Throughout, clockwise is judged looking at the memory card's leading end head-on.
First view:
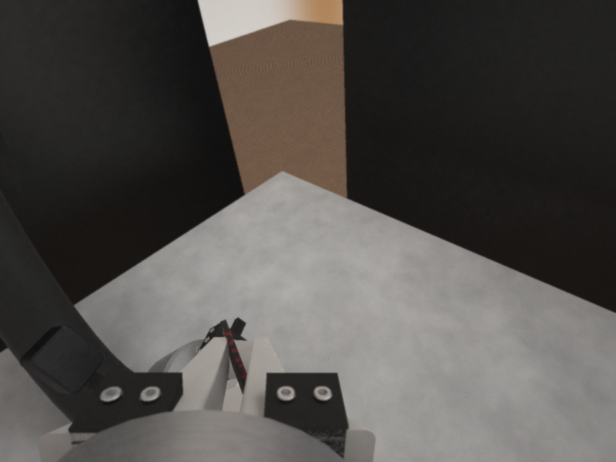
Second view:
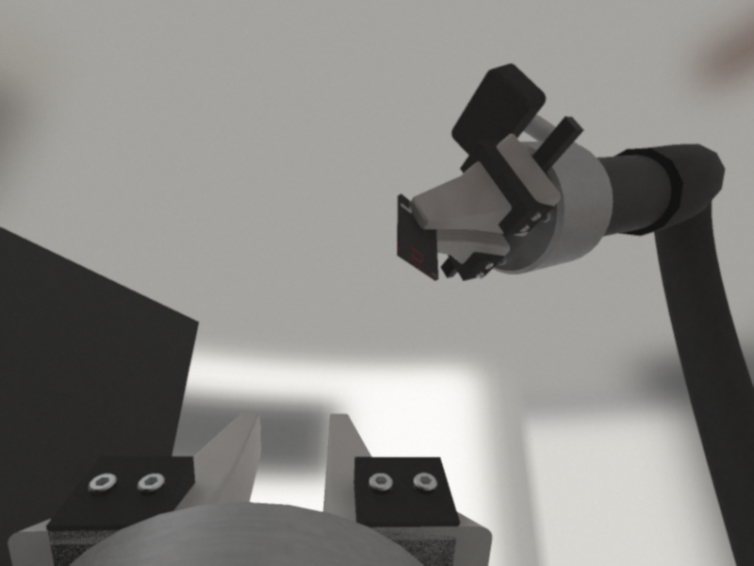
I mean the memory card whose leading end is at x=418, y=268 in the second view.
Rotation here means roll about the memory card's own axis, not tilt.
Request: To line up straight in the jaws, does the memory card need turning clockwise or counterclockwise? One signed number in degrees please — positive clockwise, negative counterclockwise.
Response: -25

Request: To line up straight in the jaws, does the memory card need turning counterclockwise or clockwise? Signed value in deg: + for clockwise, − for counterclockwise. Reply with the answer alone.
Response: -25
